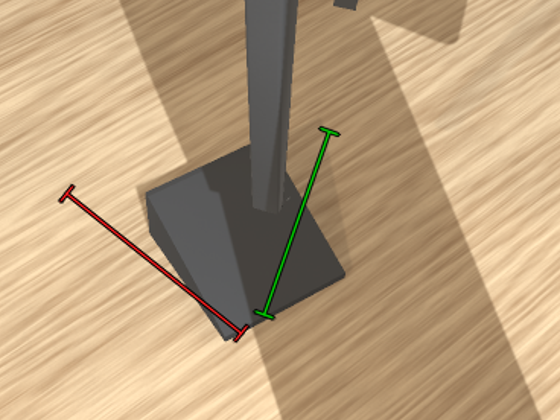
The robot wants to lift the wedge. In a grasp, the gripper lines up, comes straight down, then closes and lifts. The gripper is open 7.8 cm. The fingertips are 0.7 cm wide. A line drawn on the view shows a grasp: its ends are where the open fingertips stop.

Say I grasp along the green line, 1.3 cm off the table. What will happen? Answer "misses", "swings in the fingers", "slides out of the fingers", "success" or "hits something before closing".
slides out of the fingers
